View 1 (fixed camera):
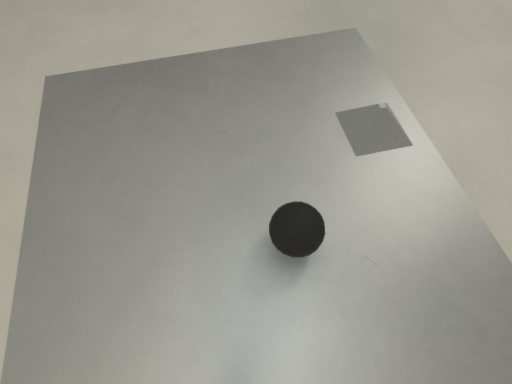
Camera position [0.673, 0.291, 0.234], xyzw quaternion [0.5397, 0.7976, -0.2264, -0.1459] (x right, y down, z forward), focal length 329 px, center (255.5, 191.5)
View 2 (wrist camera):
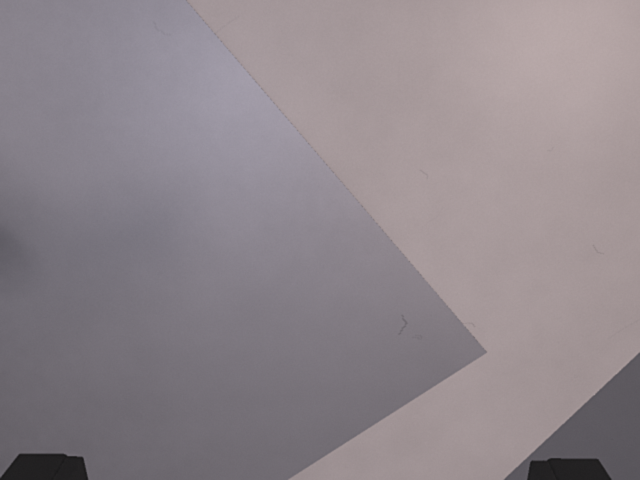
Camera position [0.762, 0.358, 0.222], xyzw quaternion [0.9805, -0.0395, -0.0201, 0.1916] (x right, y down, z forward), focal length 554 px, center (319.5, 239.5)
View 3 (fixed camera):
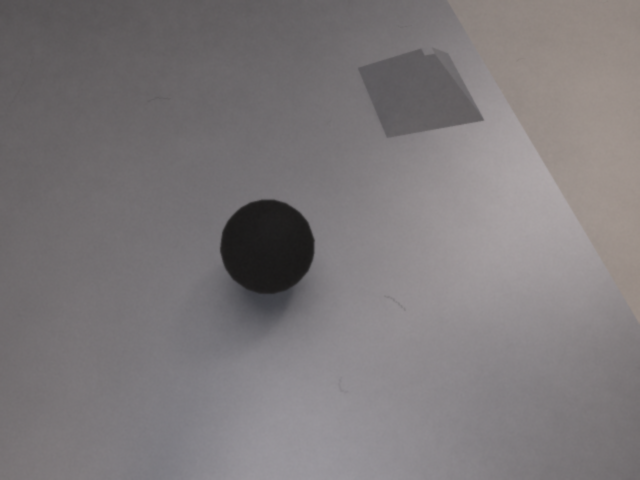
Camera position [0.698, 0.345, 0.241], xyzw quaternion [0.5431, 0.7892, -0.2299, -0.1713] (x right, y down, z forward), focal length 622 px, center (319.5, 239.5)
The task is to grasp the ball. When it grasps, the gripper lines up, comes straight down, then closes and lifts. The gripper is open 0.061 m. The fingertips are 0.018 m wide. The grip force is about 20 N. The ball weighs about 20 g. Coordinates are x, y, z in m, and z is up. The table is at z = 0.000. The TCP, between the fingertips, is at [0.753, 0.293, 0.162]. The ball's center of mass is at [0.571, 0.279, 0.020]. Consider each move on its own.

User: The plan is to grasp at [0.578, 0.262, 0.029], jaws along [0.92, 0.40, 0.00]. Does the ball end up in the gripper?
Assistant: No

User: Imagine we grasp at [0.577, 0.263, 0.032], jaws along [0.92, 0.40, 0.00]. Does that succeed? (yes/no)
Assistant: no

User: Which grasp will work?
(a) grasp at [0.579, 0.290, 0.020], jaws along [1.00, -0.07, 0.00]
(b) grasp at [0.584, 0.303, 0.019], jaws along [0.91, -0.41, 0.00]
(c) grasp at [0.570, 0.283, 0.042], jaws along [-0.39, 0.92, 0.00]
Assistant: (a)

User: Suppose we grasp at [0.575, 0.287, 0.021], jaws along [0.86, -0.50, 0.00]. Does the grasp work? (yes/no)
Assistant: yes

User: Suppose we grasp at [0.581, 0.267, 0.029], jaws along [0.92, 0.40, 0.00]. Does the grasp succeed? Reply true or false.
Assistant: false

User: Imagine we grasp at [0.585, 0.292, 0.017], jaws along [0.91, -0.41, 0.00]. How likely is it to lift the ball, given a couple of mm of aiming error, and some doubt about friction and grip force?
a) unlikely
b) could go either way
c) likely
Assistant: b
